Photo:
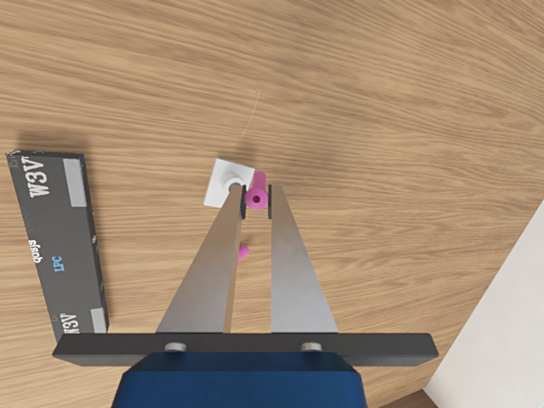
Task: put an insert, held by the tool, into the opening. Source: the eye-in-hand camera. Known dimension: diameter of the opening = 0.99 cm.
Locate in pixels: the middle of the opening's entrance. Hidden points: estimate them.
(235, 188)

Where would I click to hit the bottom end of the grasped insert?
(259, 177)

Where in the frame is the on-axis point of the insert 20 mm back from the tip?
(257, 190)

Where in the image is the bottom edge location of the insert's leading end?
(259, 184)

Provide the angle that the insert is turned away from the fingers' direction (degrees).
22

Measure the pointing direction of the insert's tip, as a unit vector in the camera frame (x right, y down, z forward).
[0.00, -0.42, 0.91]

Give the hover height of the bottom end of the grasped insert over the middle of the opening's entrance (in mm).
25.9

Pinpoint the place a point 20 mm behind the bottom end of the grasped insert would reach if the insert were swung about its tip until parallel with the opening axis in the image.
(272, 189)

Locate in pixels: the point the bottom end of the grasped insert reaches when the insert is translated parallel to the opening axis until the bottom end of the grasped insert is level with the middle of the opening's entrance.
(247, 166)

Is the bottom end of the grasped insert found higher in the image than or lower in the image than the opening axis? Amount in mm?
15.2 mm higher

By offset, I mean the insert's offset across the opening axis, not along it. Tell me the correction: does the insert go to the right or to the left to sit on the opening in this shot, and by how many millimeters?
To the left, 9.3 millimeters

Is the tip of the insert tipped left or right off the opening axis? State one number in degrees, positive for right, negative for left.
21

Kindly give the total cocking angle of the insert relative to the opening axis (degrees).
21
